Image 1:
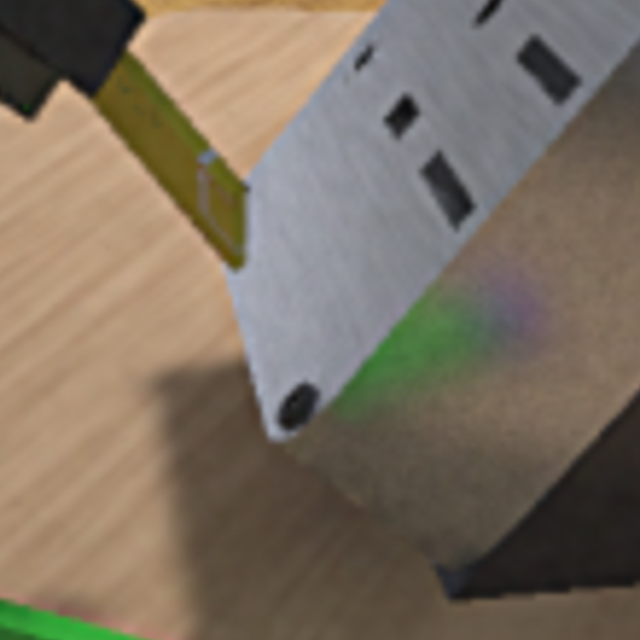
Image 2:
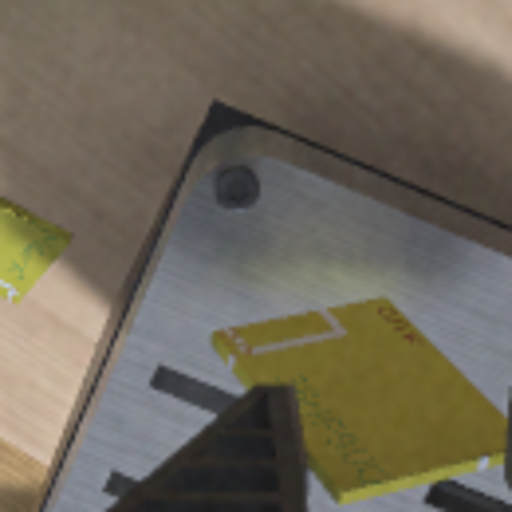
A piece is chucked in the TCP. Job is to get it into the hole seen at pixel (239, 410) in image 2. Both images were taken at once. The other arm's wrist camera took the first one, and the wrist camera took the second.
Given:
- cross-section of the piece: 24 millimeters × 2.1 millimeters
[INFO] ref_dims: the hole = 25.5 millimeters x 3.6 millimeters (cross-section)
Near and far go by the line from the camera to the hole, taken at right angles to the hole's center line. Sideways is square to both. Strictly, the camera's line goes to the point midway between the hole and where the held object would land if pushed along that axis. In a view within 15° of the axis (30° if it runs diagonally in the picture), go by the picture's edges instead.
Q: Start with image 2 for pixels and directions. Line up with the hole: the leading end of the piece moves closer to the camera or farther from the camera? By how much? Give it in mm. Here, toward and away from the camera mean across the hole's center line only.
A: farther, 16.3 mm

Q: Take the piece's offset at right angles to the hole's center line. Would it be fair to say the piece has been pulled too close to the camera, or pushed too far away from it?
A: pulled

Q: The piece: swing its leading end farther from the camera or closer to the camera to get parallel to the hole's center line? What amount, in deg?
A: farther, 22 degrees

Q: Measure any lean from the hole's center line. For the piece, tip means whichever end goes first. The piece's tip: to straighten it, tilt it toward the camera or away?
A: Away, by 22°.

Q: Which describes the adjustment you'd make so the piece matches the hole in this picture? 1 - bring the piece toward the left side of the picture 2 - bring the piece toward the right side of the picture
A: 1

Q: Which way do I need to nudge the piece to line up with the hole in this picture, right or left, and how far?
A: Left, 8.8 mm

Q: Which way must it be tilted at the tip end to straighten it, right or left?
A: right

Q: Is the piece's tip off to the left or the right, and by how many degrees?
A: The left, 23°

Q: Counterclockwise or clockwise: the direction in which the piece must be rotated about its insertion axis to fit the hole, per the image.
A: clockwise

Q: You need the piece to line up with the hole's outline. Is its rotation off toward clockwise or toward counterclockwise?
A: It's off toward counterclockwise.

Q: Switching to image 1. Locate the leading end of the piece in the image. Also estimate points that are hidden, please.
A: (241, 233)

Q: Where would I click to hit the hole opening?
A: (446, 188)

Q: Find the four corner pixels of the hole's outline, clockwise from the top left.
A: (439, 147), (477, 206), (454, 232), (418, 172)

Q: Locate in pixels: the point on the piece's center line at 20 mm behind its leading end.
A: (132, 105)

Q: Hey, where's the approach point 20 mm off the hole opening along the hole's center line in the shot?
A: (315, 78)

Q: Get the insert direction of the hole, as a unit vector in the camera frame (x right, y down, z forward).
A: [0.78, 0.51, 0.36]

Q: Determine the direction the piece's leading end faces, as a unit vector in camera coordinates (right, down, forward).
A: [0.63, 0.77, -0.10]

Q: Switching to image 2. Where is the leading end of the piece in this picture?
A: (299, 319)

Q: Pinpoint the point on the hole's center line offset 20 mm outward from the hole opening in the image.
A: (241, 462)

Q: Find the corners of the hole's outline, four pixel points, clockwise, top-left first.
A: (158, 363), (330, 433), (319, 456), (148, 386)

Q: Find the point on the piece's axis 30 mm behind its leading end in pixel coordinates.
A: (429, 463)

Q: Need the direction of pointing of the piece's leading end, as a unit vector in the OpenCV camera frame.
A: [-0.40, -0.55, 0.73]

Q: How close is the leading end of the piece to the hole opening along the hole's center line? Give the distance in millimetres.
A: 15.6 mm

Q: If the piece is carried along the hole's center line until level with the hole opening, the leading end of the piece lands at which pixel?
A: (293, 288)

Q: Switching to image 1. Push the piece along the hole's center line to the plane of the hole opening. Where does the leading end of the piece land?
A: (342, 313)

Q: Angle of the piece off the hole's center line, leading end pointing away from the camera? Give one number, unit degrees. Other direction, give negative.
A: -30

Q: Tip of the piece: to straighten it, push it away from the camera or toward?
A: Away
